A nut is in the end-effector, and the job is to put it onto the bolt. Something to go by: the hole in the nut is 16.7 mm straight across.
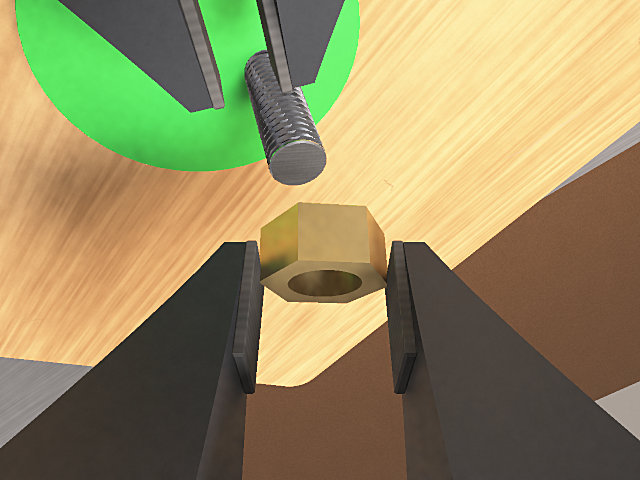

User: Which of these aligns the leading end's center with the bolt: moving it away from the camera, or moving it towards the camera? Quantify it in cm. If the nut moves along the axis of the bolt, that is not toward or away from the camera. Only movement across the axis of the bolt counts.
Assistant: Towards, 0.19 cm

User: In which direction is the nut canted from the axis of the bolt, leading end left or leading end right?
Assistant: Right

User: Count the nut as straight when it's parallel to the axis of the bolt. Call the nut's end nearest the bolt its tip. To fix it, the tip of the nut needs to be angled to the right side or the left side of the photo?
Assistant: It needs to be angled to the left side.

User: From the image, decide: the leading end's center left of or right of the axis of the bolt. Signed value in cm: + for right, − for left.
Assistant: +0.09

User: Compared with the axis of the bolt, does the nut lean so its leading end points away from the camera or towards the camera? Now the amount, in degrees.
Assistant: Towards, 11°

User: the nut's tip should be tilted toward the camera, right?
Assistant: no
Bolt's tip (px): [298, 165]
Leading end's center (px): [323, 230]
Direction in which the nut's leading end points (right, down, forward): [-0.02, -0.89, 0.46]
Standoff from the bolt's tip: 2.19 cm
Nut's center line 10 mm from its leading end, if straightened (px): [334, 263]
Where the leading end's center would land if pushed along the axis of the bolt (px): [303, 169]
